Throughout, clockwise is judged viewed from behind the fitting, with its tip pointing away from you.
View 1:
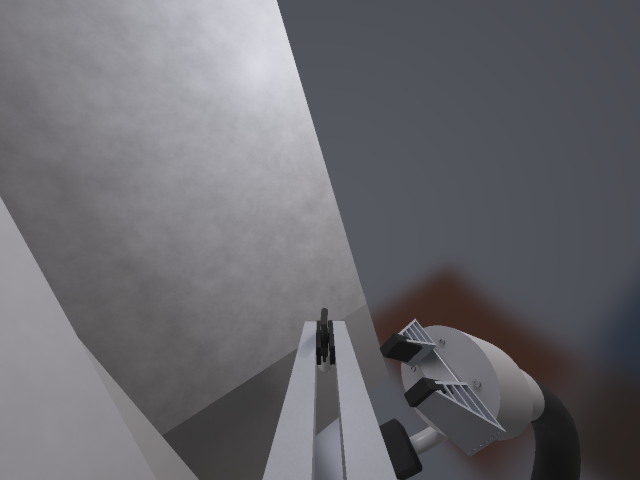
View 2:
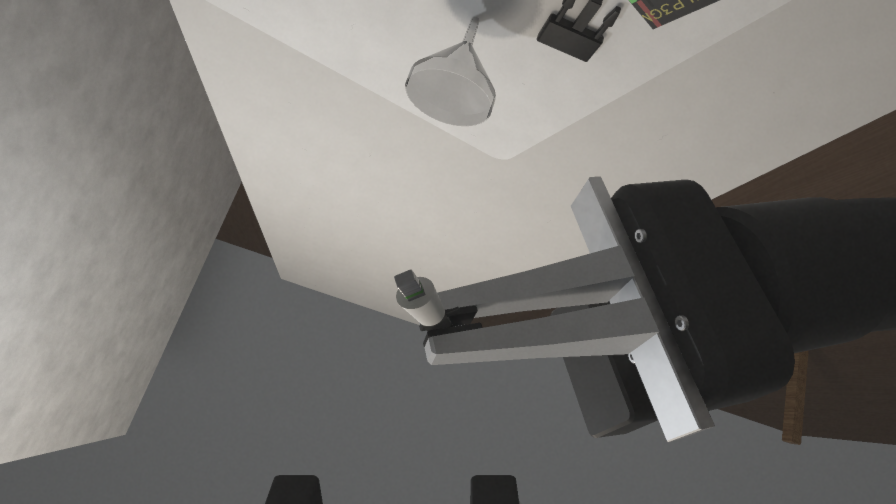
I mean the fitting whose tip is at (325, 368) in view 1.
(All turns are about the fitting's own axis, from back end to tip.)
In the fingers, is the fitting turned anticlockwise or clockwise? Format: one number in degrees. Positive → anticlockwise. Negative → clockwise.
-6
